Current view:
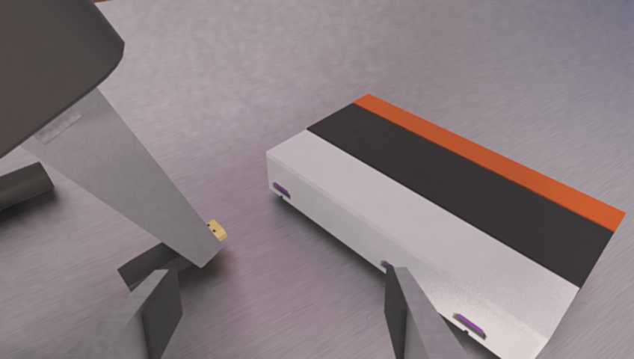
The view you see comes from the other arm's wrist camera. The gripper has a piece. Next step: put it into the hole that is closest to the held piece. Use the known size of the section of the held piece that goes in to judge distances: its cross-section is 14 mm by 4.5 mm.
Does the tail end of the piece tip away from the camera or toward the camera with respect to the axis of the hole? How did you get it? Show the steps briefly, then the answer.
If it were straight, the piece would be seen about 72° from end-on
It's seen about 77° from end-on
Its tail end leans 77 - 72 = 5° away from the camera, so its tip points toward the camera
Final answer: Away
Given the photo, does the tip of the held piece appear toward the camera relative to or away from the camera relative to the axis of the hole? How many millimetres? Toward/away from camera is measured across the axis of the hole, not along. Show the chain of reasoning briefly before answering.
Tip at (219, 226), hole at (281, 189)
Gap along the axis ≈ 40.8 mm
Pushed straight in, it lands at (279, 188)
Its miss has a component of 0.7 px away from the camera
Scale that way ≈ 0.83 px/mm
Offset = 0.7 / 0.83 = 0.8 mm
Final answer: Away, 0.8 mm
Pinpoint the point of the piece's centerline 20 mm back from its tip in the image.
(184, 248)
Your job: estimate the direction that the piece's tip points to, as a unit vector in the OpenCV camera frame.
[0.75, -0.47, 0.46]
